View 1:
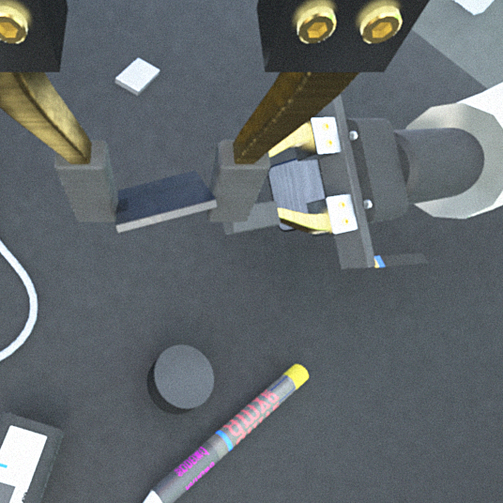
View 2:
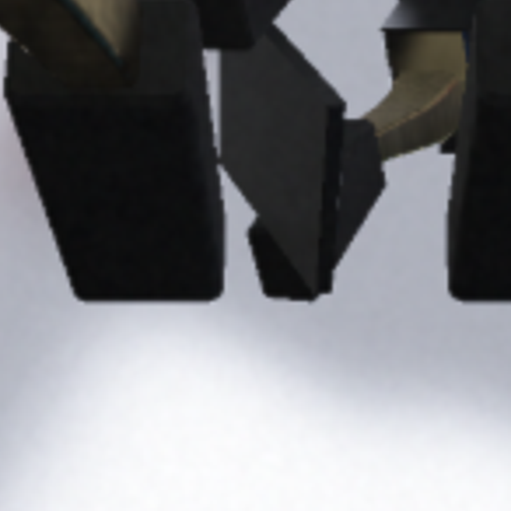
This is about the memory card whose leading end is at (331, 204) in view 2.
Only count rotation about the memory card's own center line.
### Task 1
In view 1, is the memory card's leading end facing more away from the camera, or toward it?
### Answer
Away
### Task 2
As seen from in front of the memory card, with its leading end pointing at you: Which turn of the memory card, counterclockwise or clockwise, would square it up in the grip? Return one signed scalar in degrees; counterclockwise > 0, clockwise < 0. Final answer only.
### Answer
14
